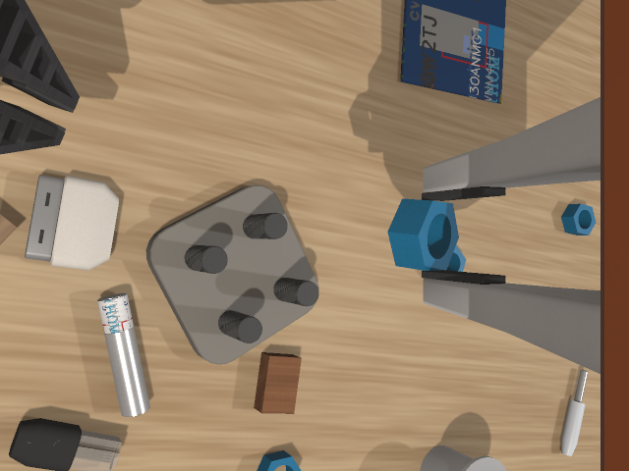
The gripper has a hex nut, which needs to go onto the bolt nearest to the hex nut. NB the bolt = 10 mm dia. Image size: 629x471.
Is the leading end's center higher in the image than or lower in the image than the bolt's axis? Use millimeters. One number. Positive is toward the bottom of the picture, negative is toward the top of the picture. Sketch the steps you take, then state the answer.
Leading end at (408, 232), bolt at (276, 225)
Gap along the axis ≈ 84.5 mm
Pushed straight on, it lands at (270, 233)
Its miss has a component of 7.7 px toward the bottom of the picture
Scale that way ≈ 2.72 px/mm
Offset = 7.7 / 2.72 = 2.8 mm
Final answer: 2.8
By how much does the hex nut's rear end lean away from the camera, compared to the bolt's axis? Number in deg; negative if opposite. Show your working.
If it were straight, the hex nut would be seen about 36° from end-on
It's seen about 57° from end-on
Its rear end leans 57 - 36 = 21° further from the camera, so its leading end points nearer to the camera
Final answer: 21
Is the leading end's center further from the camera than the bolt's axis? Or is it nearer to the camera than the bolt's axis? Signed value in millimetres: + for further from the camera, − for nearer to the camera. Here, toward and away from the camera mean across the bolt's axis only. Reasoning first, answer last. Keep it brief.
Leading end at (408, 232), bolt at (276, 225)
Gap along the axis ≈ 84.5 mm
Pushed straight on, it lands at (270, 233)
Its miss has a component of 6.1 px nearer to the camera
Scale that way ≈ 2.5 px/mm
Offset = 6.1 / 2.5 = 2.4 mm
Final answer: -2.4
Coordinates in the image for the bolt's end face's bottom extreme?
(276, 238)
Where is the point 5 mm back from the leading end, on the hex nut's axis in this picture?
(426, 234)
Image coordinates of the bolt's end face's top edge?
(275, 212)
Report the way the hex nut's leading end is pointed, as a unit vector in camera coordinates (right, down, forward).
[-0.74, -0.10, 0.66]
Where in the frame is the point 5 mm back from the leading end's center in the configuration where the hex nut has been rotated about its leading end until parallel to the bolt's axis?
(421, 232)
